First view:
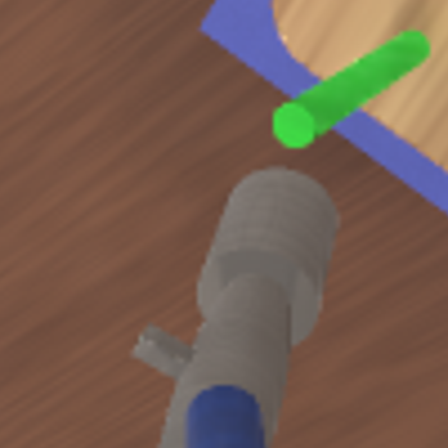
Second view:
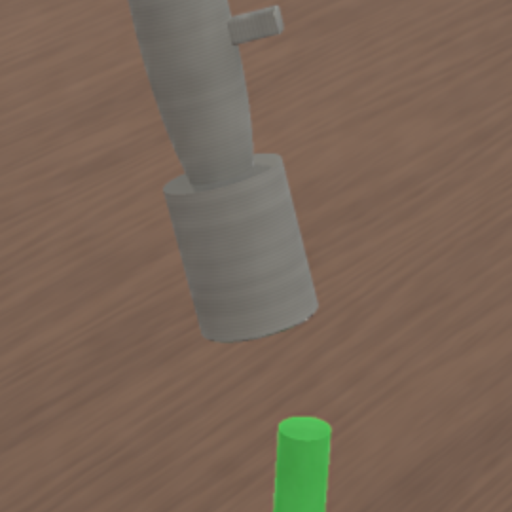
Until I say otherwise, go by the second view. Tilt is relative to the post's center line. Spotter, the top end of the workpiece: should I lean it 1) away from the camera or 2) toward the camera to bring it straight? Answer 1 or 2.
2
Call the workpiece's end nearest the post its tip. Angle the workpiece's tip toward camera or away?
away
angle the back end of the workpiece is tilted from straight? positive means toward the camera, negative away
-6.8°
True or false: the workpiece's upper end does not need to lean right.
false
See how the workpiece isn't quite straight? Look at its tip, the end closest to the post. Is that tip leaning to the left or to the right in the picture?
Right
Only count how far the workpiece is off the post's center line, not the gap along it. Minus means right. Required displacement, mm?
-5.0 mm
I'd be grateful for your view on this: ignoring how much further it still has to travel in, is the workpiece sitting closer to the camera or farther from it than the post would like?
farther
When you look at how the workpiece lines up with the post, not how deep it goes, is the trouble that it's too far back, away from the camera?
Yes
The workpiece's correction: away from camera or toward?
Toward the camera.
